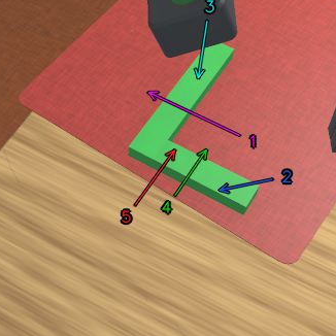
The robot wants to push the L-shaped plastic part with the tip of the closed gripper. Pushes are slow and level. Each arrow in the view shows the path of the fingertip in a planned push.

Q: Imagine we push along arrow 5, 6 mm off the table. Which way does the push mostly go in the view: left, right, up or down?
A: up

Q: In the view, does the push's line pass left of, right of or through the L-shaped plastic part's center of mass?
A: Through it

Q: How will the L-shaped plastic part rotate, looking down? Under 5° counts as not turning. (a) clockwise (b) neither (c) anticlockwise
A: b
